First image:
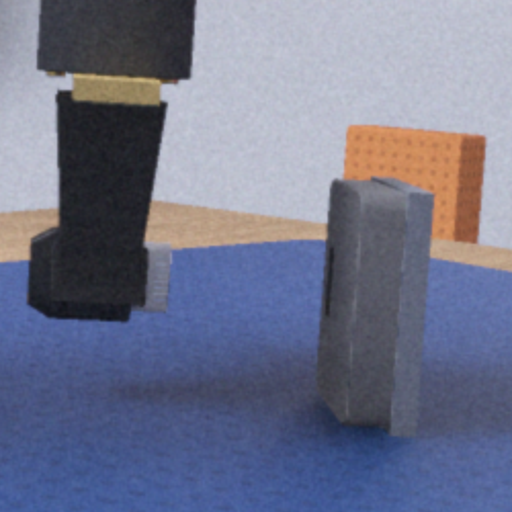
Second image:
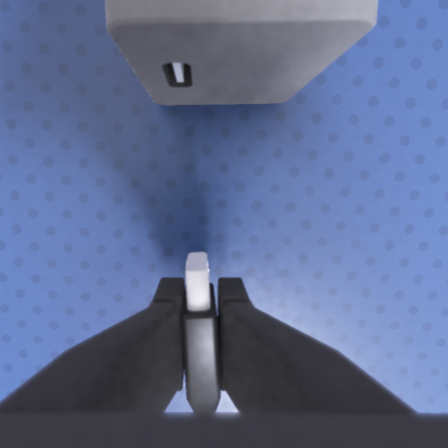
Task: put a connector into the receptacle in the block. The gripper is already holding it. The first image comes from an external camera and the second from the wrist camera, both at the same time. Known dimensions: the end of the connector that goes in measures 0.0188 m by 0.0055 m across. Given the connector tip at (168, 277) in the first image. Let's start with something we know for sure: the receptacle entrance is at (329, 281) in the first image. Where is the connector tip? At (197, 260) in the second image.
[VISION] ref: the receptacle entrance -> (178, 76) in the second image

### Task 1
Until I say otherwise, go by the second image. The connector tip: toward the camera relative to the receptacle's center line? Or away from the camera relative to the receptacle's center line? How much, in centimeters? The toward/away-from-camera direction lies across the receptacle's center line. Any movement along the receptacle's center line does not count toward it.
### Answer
0.06 cm away

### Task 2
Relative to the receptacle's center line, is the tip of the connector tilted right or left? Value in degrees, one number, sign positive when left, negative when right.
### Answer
2

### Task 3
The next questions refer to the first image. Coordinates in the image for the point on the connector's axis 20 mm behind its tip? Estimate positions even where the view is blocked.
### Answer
(94, 274)

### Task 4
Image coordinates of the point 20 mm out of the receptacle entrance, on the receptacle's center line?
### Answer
(257, 277)

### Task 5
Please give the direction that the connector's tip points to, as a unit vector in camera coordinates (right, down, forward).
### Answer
[0.99, 0.06, 0.12]

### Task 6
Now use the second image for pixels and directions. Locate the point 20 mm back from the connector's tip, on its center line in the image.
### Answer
(201, 332)

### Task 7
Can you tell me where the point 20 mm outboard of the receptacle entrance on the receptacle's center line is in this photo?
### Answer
(180, 163)

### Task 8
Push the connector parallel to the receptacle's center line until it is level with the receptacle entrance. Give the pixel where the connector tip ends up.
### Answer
(194, 77)

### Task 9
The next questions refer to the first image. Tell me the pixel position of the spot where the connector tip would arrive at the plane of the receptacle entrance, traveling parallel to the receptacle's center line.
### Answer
(331, 286)
